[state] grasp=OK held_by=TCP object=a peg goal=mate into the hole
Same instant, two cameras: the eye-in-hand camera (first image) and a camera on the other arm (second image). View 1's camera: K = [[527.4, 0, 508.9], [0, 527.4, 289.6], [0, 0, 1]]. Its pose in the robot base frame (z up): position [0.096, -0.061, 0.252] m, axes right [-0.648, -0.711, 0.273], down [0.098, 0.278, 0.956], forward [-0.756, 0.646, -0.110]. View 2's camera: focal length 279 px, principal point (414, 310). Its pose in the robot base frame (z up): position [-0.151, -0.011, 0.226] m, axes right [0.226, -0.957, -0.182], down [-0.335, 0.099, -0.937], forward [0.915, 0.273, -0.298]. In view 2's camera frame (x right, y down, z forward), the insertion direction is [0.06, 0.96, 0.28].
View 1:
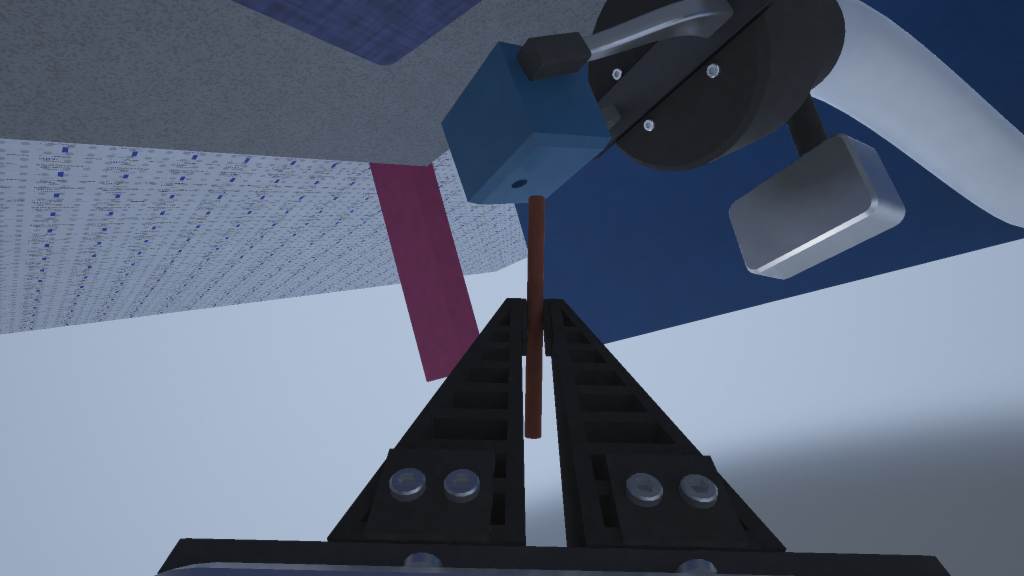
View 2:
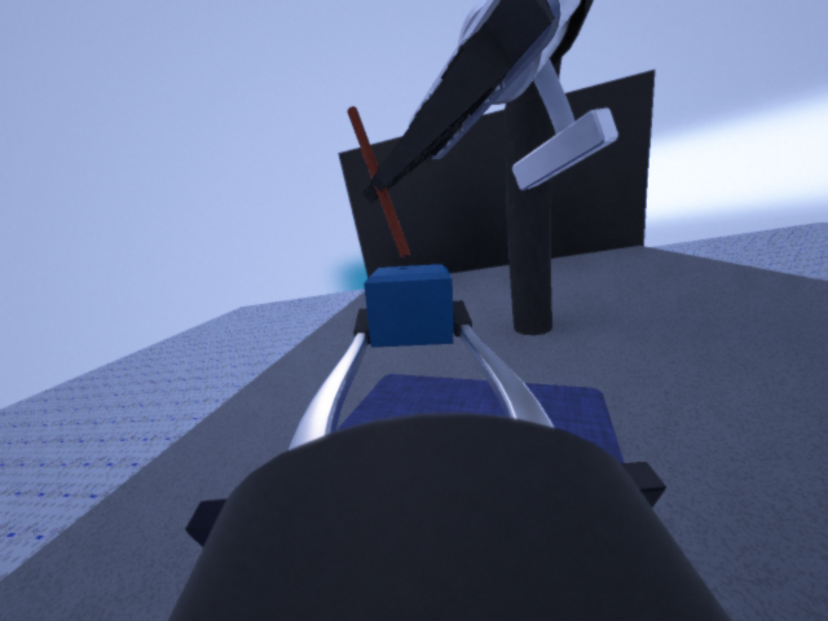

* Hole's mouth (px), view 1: (519, 183)
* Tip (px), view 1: (536, 197)
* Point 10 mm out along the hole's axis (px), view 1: (530, 214)
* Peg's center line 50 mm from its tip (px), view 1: (534, 371)
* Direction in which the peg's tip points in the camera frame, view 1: [0.02, -0.99, 0.10]
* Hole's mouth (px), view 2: (402, 268)
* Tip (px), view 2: (406, 256)
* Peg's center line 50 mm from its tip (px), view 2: (366, 149)
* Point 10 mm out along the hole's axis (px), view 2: (400, 246)
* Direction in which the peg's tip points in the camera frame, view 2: [0.35, 0.94, 0.05]
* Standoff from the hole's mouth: 6 mm
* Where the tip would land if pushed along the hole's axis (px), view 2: (406, 268)
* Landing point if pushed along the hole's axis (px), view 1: (530, 179)
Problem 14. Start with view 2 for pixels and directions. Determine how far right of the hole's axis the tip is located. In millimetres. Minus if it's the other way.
2
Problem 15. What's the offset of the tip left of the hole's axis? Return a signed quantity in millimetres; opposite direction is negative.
-2
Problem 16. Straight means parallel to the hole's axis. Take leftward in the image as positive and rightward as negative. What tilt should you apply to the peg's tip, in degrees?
16.5°
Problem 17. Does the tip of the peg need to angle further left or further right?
Further left
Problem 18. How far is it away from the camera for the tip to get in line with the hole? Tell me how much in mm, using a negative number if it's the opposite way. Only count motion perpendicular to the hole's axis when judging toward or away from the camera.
3
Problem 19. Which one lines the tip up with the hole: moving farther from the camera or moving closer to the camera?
Farther
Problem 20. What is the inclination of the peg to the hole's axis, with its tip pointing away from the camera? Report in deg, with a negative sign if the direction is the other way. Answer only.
-13.6
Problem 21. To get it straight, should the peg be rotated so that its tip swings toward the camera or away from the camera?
Away from the camera
